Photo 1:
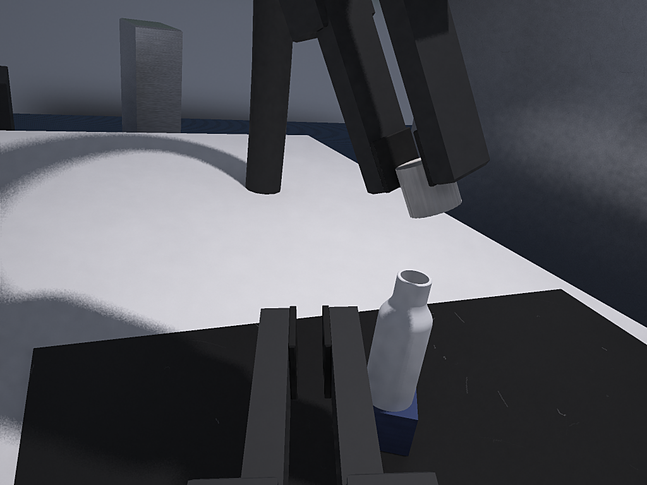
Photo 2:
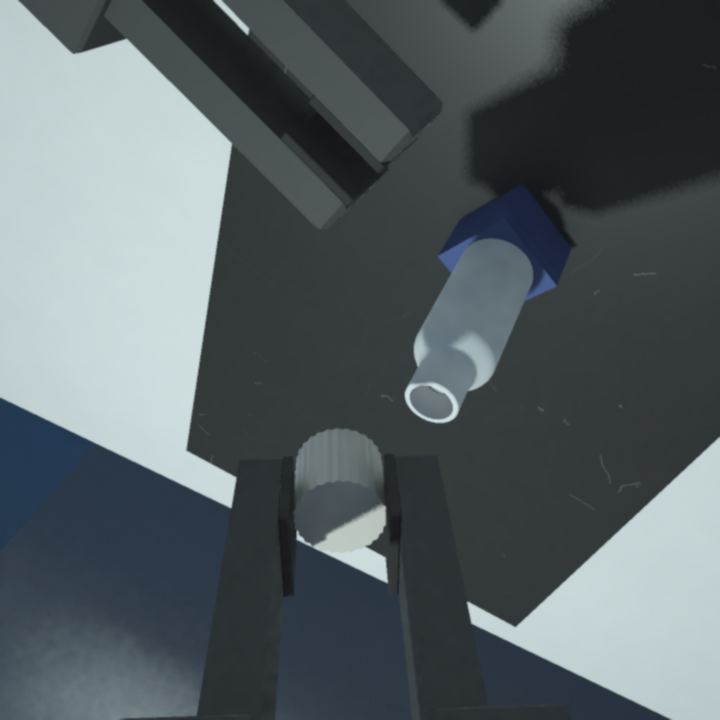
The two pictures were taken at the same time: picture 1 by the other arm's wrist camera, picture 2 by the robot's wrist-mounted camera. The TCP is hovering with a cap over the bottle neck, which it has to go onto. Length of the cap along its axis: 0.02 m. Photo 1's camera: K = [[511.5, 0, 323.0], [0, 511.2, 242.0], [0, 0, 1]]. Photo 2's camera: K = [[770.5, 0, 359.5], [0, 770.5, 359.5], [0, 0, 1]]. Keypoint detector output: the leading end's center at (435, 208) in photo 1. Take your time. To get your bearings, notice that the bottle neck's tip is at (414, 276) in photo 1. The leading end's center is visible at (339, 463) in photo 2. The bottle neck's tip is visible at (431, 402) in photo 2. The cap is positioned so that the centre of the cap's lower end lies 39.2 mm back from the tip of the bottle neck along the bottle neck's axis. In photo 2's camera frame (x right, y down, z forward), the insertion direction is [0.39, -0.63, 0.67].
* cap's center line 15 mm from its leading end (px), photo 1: (424, 172)
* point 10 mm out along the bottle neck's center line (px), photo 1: (419, 257)
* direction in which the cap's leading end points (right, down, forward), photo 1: [0.33, 0.92, 0.22]
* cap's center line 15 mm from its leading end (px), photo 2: (339, 503)
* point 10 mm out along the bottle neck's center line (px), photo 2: (419, 426)
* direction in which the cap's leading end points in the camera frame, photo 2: [-0.04, -0.49, 0.87]
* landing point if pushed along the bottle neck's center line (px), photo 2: (396, 362)
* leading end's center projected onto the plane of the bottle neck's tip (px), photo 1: (415, 293)
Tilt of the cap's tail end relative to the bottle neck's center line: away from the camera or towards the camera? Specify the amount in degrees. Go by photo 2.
towards, 21.7°
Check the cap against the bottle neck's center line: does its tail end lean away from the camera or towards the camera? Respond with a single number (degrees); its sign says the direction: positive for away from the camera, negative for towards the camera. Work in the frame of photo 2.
-21.7
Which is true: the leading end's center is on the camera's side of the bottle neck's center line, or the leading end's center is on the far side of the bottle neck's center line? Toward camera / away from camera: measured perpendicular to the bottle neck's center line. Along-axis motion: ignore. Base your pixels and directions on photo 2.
camera's side
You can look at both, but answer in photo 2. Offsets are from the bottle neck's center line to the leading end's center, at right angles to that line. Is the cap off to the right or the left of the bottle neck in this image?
The left
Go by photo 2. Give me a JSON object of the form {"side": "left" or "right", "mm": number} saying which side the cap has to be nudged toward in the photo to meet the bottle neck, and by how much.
{"side": "right", "mm": 14}
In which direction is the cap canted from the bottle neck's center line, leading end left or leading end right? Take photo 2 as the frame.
left
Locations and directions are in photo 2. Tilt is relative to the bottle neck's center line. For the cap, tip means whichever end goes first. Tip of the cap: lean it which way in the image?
Right
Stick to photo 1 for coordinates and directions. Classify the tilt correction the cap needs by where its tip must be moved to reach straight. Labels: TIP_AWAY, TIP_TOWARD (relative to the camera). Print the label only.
TIP_AWAY
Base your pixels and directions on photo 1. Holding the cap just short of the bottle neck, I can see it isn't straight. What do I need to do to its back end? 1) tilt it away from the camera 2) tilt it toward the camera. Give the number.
2
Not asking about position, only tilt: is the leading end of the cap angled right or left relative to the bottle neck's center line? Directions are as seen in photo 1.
right
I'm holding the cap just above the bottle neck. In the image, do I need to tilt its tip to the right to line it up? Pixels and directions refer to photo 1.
No
